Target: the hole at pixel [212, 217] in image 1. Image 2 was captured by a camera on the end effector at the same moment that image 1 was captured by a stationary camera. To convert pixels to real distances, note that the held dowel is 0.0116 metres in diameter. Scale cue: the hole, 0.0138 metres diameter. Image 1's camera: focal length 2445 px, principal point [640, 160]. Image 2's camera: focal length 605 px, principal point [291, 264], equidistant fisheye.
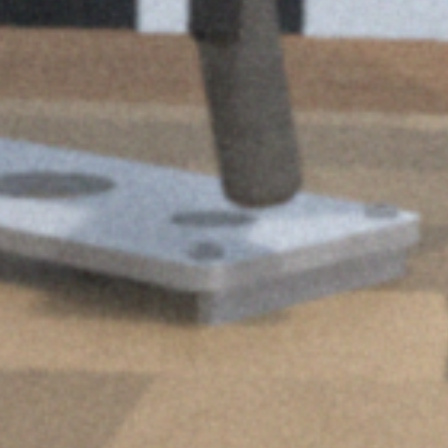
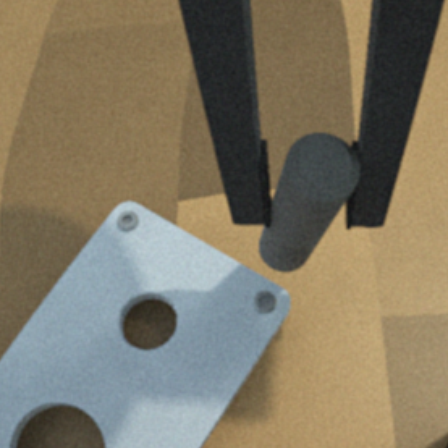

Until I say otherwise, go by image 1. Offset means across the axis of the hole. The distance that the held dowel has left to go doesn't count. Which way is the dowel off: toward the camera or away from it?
Toward the camera, 33.2 mm.
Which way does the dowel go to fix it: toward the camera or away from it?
Away from the camera, 33.2 mm.
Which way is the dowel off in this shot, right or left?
It's off to the right.
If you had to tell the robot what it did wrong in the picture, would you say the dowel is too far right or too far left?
I'd say it's too far right.
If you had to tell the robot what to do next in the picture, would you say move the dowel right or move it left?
I'd say move it left.
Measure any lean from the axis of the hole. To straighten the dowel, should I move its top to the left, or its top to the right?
Top to the right
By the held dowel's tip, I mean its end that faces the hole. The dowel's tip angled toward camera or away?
away
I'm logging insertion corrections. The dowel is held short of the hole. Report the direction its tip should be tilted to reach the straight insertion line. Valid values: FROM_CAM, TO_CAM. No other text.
TO_CAM
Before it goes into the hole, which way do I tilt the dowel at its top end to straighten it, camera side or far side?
Far side
